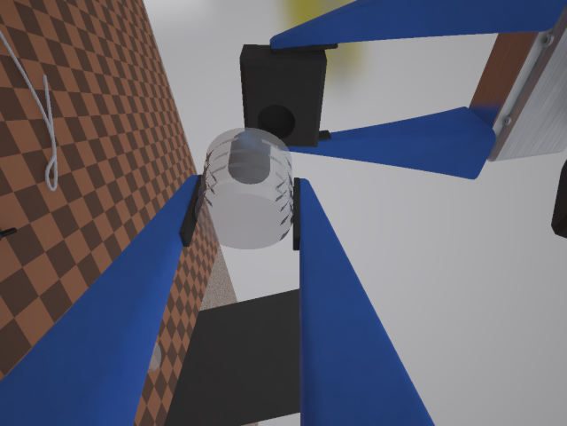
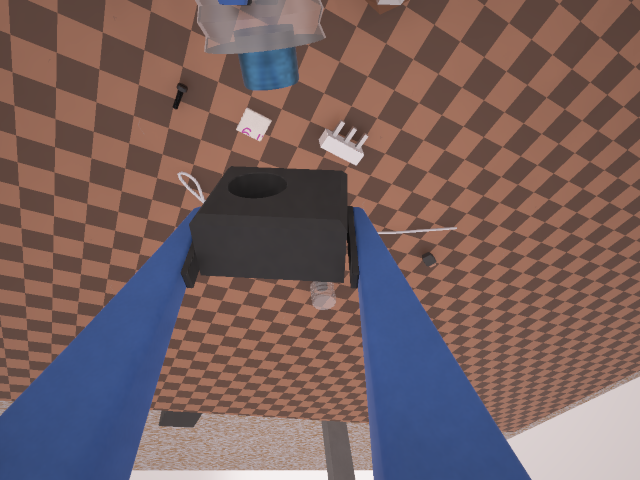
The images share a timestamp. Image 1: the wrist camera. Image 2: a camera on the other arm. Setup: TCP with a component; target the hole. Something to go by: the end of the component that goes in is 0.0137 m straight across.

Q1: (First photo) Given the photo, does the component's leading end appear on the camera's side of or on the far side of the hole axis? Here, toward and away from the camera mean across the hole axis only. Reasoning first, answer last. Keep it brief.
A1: The first photo: tip at [251, 146], hole at [275, 123]
The second photo: tip at [272, 83], hole at [257, 184]
Let g be the gap along the axis, d the offset away from the first photo's camera, and s the offset to the right in the first photo
s ≈ -8.4 mm
In the first photo it looks 8.2 mm out along the axis: 0.49 g + 0.87 d + 0.06 s = 8.2
In the second photo it looks 24.2 mm out along the axis: 0.91 g + 0.15 d - 0.4 s = 24.2
Solving: g = 23.4 mm, d = -3.2 mm
Answer: Camera's side

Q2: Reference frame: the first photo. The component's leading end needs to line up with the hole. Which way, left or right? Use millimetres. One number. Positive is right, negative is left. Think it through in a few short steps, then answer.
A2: Tip at [251, 146], hole at [275, 123]
Gap along the axis ≈ 23.5 mm
Pushed straight in, it lands at [255, 113]
Its miss has a component of 20.8 px left
Scale that way ≈ 2.47 px/mm
Offset = 20.8 / 2.47 = 8.4 mm
Answer: 8.4

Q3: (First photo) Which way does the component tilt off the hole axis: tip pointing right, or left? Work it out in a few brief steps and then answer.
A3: Tip at [251, 146]
30 mm back along its center line: [245, 212]
If it were straight, that would be at [242, 205]
The difference has a component of 3.8 px right
At about 3.52 px/mm, that's 3.8 / 3.52 = 1.1 mm
Its rear end leans asin(1.1 / 30) = 2° that way, so its tip points left
Answer: Left
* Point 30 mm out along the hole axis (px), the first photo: [273, 167]
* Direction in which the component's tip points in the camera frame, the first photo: [-0.02, -0.78, 0.62]
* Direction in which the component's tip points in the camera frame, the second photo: [0.09, 0.81, 0.58]
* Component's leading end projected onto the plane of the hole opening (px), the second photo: [277, 172]
